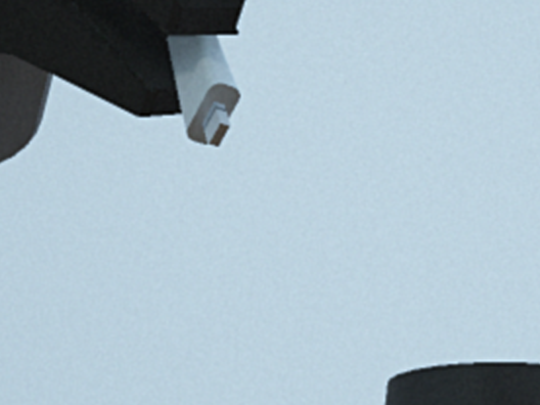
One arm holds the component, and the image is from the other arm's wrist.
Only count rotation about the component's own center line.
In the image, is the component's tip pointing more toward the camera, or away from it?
Toward
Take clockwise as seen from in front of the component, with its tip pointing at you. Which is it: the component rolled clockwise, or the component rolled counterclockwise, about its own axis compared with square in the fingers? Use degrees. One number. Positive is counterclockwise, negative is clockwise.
-10
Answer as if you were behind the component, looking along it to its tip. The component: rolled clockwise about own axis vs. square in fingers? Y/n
No
